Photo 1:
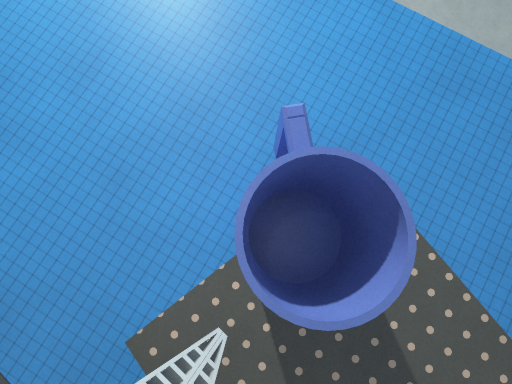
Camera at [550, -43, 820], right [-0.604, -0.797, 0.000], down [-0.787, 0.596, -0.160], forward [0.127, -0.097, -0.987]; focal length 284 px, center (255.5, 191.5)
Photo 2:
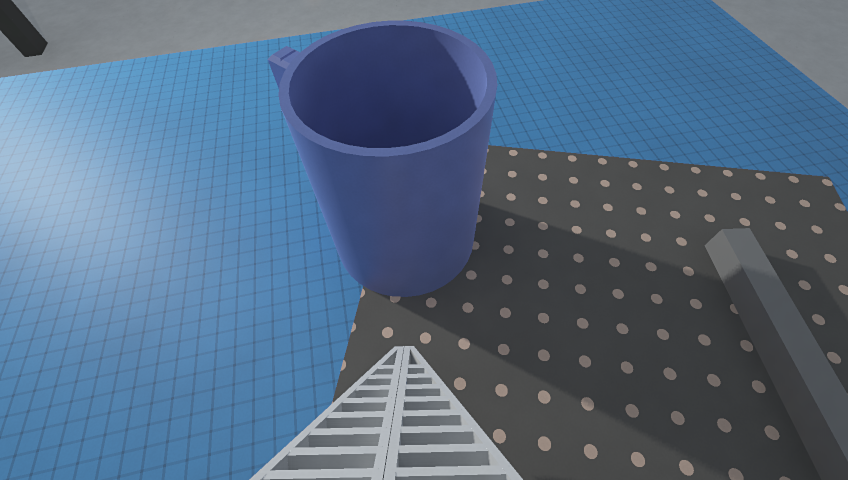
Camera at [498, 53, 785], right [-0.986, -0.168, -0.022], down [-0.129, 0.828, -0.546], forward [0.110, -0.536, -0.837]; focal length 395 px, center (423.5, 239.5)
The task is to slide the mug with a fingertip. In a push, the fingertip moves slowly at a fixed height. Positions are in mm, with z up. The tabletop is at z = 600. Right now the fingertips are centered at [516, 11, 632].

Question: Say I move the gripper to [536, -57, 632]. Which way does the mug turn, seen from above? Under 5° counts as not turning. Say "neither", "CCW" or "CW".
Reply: neither

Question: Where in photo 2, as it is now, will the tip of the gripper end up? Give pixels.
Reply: [392, 215]
